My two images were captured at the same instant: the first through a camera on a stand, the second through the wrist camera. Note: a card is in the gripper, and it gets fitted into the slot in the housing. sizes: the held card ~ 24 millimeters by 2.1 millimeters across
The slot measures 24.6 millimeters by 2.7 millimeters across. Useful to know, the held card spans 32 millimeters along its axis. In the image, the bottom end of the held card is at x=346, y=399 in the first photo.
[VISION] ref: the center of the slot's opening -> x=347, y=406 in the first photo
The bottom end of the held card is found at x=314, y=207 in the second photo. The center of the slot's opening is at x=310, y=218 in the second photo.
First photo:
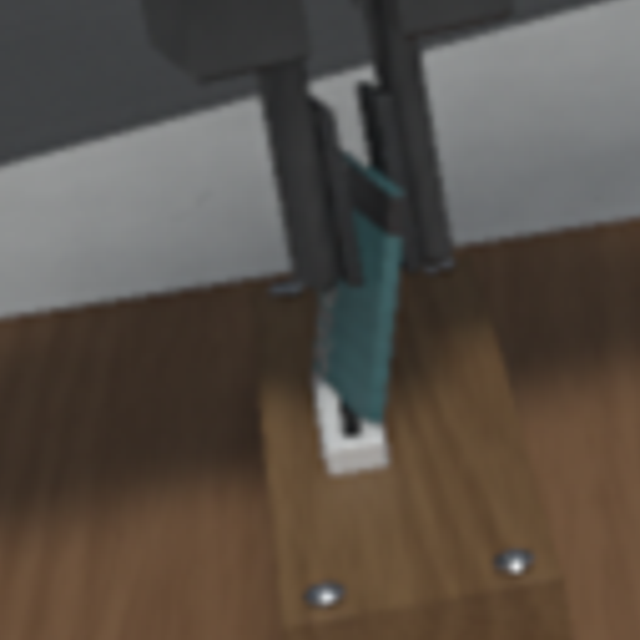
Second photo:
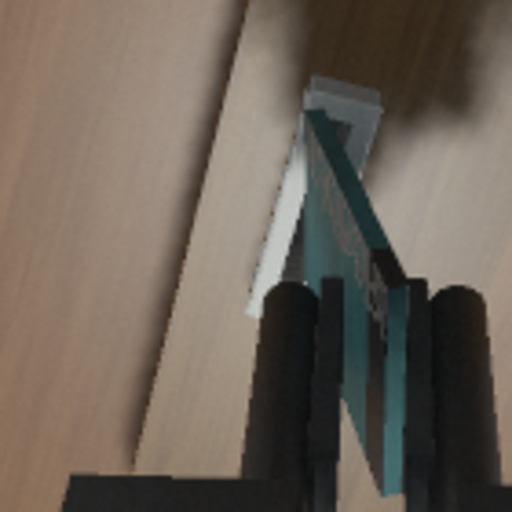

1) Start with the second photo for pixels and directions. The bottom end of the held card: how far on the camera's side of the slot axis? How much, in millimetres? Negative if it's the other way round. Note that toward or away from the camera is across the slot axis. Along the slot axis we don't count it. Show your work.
The second photo: leading end at x=314, y=207, slot at x=310, y=218
The first photo: leading end at x=346, y=399, slot at x=347, y=406
Let g be the gap along the axis, d the offset away from the second photo's camera, and s the offset to the right in the second photo
s ≈ 0.3 mm
In the second photo it looks -1.1 mm out along the axis: 0.54 g + 0.84 d = -1.1
In the first photo it looks 1.0 mm out along the axis: 0.94 g - 0.34 d + 0.06 s = 1.0
Solving: g = 0.5 mm, d = -1.6 mm
Answer: 1.6
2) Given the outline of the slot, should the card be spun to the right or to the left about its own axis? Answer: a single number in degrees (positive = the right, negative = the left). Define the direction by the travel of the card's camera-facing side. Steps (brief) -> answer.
Across its leading end, its midline runs from x=304, y=208 to x=324, y=206
Matched to the slot, that would run from x=305, y=206 to x=323, y=208
So it's rolled about 15° to the left
Answer: 15
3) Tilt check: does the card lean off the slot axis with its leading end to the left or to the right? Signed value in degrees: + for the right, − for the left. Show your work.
Leading end at x=314, y=207
30 mm back along its center line: x=388, y=383
If it were straight, that would be at x=298, y=388
The difference has a component of 89.8 px to the right
At about 11.27 px/mm, that's 89.8 / 11.27 = 8.0 mm
Its back end leans asin(8.0 / 30) = 15° that way, so its leading end points to the left
Answer: -15
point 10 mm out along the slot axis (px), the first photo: x=335, y=338
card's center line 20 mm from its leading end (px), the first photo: x=361, y=258
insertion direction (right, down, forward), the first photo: [0.08, 0.92, 0.38]
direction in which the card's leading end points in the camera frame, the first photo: [-0.16, 0.95, 0.26]
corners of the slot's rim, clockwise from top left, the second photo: x=327, y=117, x=353, y=124, x=295, y=309, x=271, y=304
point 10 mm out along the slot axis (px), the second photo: x=305, y=271
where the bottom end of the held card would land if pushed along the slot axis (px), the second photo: x=314, y=205
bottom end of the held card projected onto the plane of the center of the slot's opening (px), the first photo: x=347, y=402
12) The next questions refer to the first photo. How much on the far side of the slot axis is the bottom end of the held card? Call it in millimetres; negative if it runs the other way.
1.6
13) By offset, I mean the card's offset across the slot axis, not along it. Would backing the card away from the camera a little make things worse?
Yes
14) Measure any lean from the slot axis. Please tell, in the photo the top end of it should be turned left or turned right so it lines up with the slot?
left
